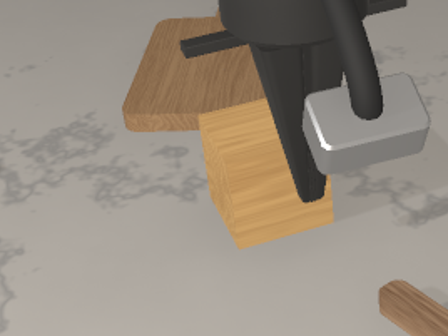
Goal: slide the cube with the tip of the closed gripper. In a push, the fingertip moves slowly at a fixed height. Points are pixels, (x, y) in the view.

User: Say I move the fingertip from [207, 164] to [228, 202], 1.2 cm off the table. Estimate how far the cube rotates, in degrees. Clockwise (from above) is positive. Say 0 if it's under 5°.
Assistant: -30
